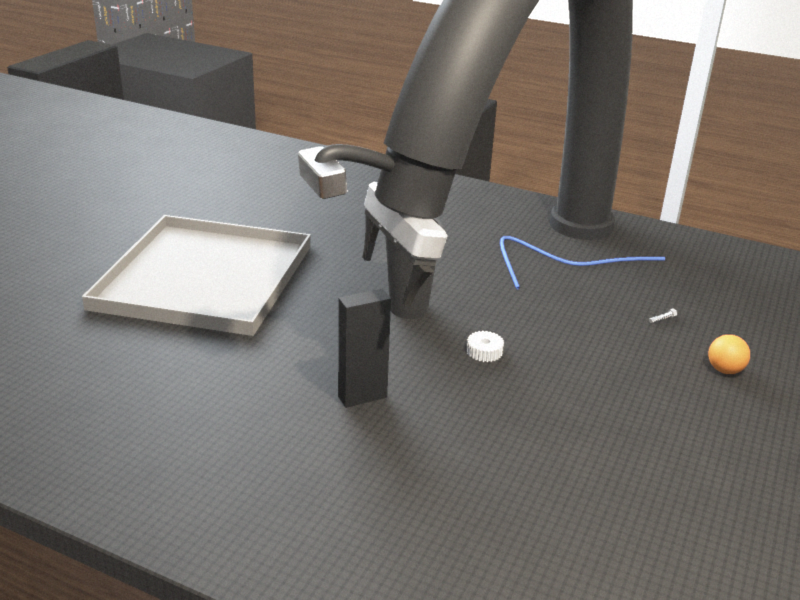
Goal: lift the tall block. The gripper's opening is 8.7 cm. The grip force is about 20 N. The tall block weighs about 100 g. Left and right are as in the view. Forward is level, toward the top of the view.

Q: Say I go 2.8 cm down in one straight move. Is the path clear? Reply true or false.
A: true
